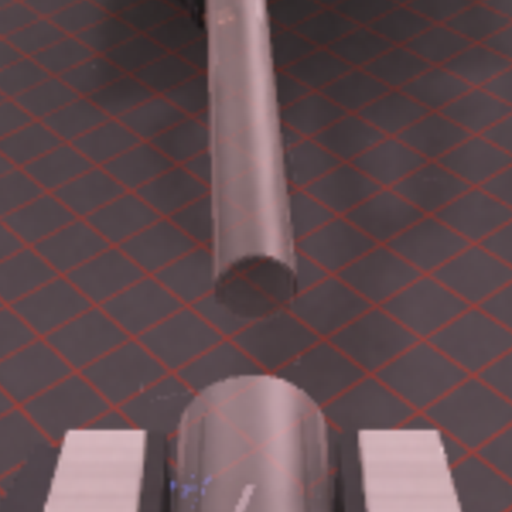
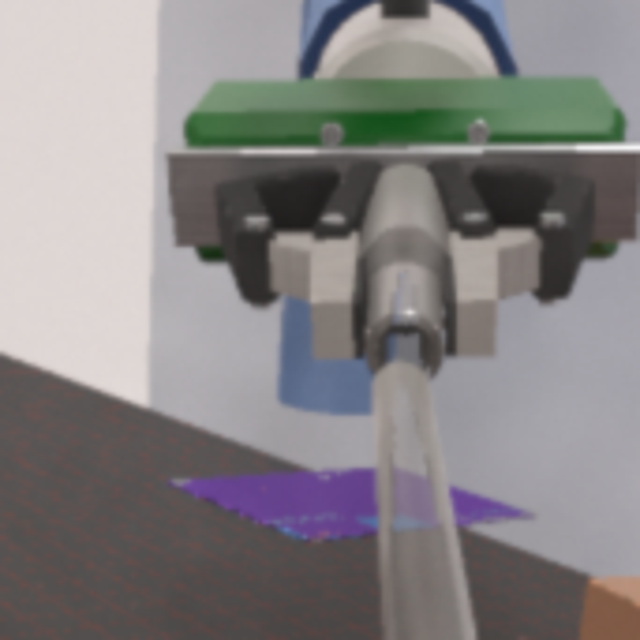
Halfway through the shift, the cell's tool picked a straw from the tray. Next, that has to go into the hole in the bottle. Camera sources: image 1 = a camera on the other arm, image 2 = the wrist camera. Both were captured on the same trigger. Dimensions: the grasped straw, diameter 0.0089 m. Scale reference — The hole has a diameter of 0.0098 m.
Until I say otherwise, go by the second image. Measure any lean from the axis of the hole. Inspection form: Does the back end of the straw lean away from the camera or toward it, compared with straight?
The back end leans 4° toward the camera.
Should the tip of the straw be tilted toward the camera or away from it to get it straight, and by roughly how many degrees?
Toward the camera, 4°
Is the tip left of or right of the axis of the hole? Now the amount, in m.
0.0004 m left
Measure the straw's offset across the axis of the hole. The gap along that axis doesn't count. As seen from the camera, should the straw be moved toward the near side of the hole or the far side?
far
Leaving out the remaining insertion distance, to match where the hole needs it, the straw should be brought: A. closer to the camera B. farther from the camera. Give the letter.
B
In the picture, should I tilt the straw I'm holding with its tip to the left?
No
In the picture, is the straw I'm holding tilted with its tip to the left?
Yes
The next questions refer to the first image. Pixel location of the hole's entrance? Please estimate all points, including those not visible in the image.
(252, 433)
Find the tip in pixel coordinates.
(256, 289)
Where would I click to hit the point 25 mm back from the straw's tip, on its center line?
(248, 171)
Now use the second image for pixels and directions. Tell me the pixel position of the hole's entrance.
(404, 351)
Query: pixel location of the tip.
(400, 390)
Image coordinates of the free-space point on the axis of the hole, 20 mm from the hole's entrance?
(403, 391)
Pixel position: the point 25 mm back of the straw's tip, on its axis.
(406, 437)
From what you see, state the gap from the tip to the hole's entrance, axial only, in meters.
0.0238
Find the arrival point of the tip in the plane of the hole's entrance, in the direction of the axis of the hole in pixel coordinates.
(401, 343)
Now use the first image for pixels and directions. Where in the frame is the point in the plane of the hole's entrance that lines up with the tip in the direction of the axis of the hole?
(256, 420)
